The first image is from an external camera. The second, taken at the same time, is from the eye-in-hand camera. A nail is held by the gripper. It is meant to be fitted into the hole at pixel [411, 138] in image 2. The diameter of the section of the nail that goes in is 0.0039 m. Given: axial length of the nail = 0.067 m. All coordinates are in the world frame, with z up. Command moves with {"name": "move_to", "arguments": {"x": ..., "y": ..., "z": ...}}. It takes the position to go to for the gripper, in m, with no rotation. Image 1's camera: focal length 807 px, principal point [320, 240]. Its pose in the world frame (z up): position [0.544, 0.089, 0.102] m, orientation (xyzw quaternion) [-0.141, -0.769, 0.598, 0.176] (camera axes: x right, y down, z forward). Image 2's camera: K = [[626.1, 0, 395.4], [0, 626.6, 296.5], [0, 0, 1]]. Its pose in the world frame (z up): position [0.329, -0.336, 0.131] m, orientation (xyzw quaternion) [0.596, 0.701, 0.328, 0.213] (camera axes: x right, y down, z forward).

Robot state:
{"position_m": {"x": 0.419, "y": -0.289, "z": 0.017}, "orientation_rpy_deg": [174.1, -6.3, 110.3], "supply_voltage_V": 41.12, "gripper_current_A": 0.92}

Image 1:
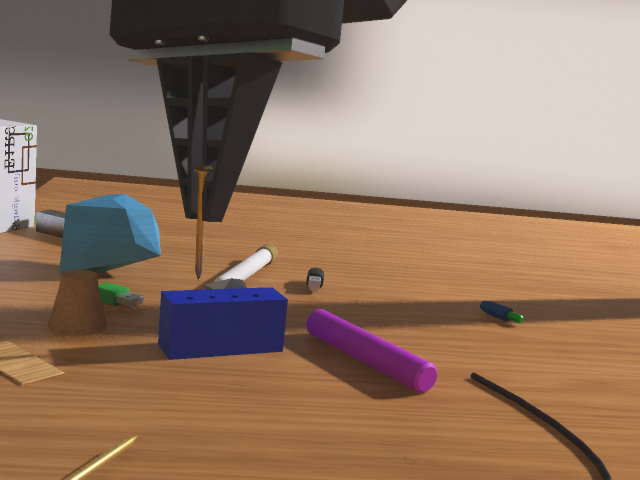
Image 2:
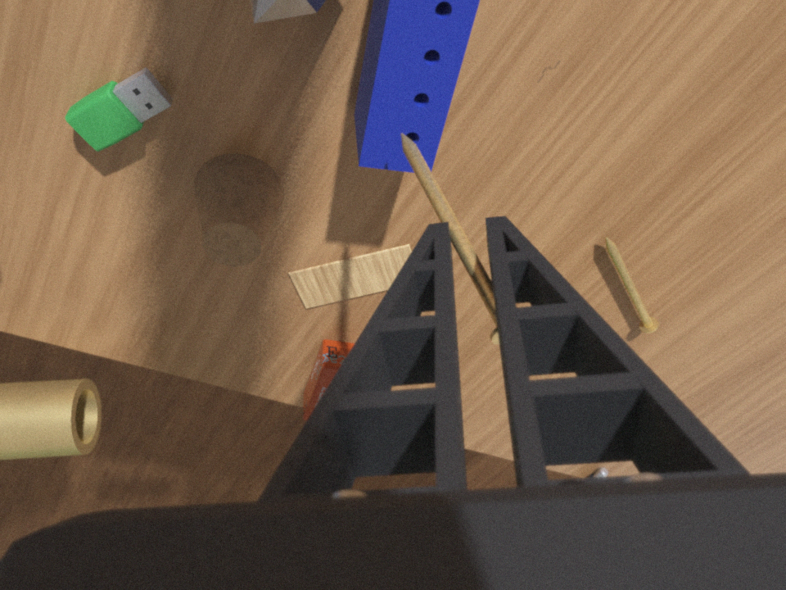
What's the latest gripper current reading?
0.92 A
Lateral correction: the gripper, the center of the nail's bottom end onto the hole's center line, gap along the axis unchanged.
{"name": "move_to", "arguments": {"x": 0.425, "y": -0.284, "z": 0.017}}
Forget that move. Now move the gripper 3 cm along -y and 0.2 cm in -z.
{"name": "move_to", "arguments": {"x": 0.419, "y": -0.319, "z": 0.015}}
